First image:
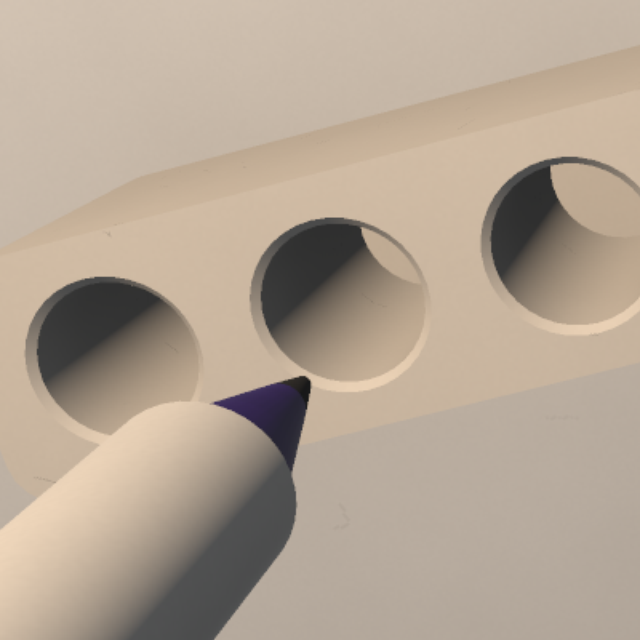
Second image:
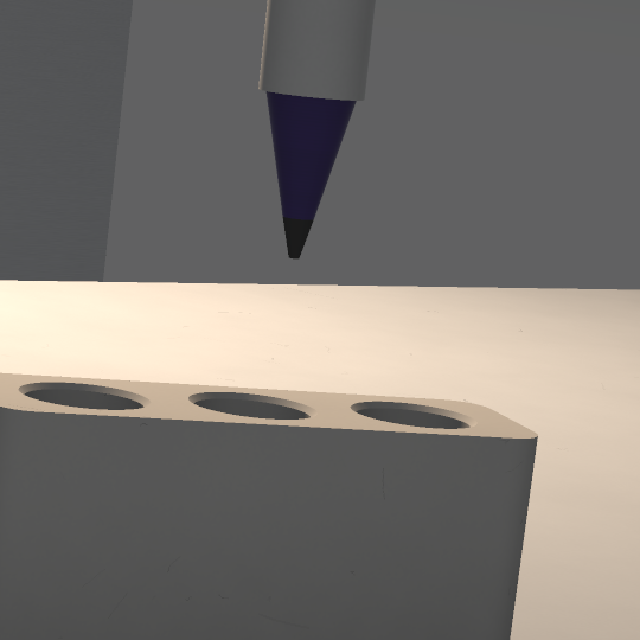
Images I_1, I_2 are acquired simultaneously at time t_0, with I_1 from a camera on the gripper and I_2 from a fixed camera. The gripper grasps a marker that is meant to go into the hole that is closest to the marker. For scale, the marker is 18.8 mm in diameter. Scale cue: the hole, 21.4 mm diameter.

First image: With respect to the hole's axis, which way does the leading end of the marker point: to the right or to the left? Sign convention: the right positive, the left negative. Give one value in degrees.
+1

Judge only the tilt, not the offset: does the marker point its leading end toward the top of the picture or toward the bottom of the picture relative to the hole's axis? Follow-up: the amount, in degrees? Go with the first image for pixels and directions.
0°
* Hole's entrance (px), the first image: (340, 306)
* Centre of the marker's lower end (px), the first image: (303, 383)
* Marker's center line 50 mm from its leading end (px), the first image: (93, 604)
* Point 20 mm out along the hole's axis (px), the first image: (288, 358)
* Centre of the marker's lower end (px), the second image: (293, 258)
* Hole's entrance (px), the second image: (252, 405)
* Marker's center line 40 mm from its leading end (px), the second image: (318, 33)
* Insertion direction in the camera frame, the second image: [-0.11, 0.98, 0.16]
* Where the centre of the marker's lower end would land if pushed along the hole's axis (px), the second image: (276, 408)
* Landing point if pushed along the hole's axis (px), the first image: (373, 309)

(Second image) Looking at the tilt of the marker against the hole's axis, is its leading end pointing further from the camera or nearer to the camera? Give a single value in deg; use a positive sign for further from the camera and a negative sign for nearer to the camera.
0
